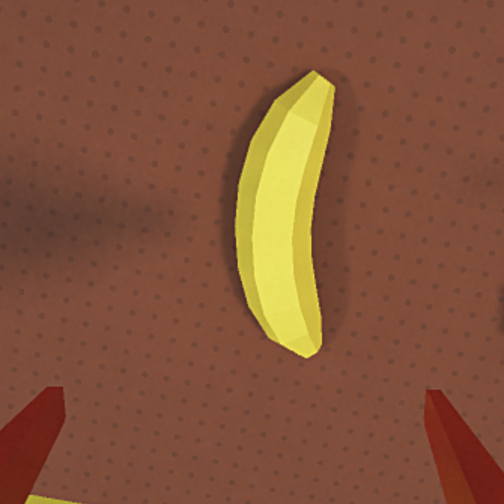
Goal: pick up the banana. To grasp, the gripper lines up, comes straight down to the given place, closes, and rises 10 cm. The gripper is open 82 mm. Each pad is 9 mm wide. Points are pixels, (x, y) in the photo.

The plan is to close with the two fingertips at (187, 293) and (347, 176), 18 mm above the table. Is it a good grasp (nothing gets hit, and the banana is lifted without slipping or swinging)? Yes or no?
No
